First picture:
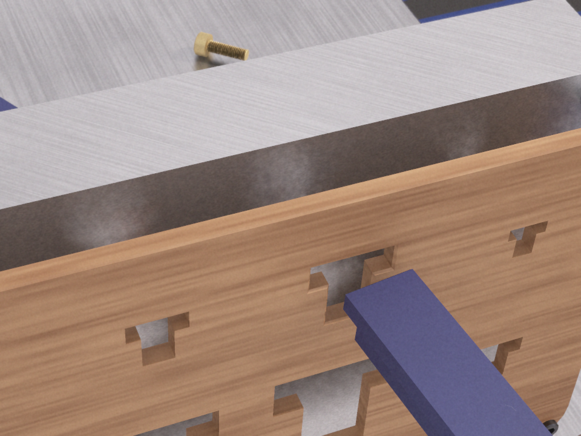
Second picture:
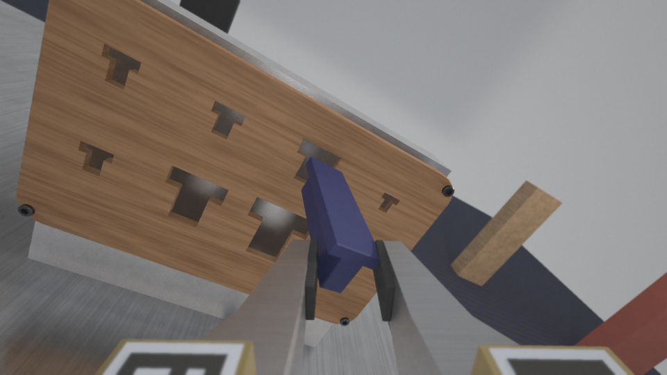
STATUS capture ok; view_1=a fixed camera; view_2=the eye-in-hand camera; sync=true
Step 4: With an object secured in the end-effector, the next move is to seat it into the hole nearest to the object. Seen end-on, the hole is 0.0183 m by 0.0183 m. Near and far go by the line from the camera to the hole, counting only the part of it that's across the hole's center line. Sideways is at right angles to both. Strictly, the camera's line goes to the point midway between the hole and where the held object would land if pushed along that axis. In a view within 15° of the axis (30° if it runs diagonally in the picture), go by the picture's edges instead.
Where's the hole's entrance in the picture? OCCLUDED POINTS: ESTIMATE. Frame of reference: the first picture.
(350, 288)
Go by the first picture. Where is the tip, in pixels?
(373, 307)
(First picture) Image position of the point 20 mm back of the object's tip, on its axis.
(428, 376)
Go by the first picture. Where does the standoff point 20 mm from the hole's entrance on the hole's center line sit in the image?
(392, 361)
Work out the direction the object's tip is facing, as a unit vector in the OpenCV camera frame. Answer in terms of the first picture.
[-0.50, -0.63, 0.59]
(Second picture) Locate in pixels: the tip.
(317, 178)
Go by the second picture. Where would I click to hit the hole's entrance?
(312, 166)
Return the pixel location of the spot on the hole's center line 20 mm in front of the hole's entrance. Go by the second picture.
(313, 185)
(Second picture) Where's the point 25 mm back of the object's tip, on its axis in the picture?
(326, 210)
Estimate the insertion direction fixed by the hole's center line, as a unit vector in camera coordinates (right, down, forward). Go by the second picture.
[-0.08, -0.43, 0.90]
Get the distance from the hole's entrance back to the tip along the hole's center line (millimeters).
4 mm
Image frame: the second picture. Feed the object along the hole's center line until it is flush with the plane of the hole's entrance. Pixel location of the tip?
(316, 175)
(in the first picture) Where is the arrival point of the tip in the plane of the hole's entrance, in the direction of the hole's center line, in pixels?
(365, 293)
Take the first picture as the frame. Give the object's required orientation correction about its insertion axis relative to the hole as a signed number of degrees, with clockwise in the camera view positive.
-2°
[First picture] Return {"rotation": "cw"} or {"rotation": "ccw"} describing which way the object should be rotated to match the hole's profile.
{"rotation": "ccw"}
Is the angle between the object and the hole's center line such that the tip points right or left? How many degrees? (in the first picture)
Left, 7°
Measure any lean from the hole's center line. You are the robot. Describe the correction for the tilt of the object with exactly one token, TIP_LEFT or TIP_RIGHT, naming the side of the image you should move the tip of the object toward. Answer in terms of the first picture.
TIP_RIGHT
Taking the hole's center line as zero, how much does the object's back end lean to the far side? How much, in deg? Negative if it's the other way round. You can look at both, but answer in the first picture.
4
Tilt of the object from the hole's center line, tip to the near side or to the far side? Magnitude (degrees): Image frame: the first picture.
Near side, 4°
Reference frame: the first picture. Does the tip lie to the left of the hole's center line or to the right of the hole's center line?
Right
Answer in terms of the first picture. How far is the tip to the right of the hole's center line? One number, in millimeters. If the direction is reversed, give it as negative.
2
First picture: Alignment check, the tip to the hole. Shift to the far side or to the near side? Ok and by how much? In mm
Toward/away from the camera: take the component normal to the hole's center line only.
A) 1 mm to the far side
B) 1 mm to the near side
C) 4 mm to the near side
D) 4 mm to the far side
C
